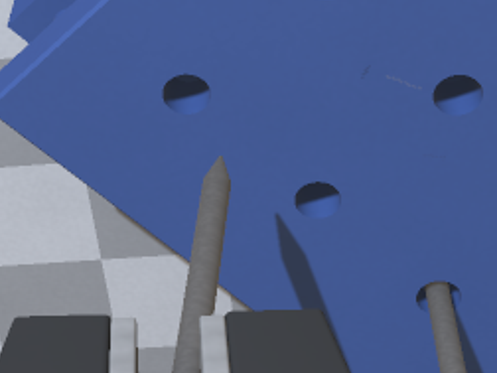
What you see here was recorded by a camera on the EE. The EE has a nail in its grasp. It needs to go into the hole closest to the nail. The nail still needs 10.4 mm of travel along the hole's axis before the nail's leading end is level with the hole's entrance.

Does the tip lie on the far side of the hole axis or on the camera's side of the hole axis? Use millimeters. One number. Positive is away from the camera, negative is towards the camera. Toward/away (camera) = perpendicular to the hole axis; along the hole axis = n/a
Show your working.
Tip at (220, 157), hole at (186, 94)
Gap along the axis ≈ 10.4 mm
Pushed straight in, it lands at (221, 93)
Its miss has a component of 1.9 px towards the camera
Scale that way ≈ 8.03 px/mm
Offset = 1.9 / 8.03 = 0.2 mm
=> -0.2
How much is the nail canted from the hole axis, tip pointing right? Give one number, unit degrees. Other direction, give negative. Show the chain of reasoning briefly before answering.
Tip at (220, 157)
20 mm back along its center line: (199, 305)
If it were straight, that would be at (219, 309)
The difference has a component of 20.3 px left
At about 12.26 px/mm, that's 20.3 / 12.26 = 1.7 mm
Its back end leans asin(1.7 / 20) = 5° that way, so its tip points right
=> +5
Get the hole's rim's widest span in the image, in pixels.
49 px
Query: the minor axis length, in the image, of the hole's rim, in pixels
40 px
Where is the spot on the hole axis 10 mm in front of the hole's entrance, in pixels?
(183, 155)
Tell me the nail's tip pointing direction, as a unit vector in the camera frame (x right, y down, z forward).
[0.15, -0.46, 0.87]
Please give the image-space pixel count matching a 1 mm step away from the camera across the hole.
8.0
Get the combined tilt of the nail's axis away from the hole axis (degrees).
5 degrees
